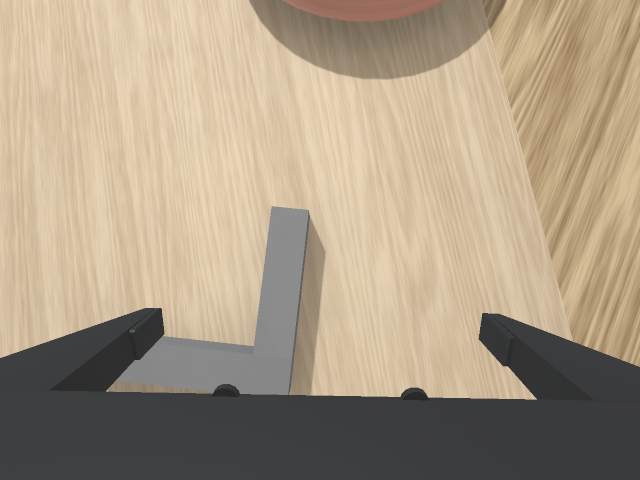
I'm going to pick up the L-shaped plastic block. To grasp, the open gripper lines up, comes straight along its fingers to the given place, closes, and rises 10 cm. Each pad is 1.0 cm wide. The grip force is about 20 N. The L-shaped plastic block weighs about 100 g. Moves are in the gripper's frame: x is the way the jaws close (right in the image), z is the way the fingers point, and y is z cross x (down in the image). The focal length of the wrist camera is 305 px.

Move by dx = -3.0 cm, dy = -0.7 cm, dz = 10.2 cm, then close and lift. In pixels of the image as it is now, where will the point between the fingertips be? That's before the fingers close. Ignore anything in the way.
(276, 237)

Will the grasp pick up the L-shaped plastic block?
Yes
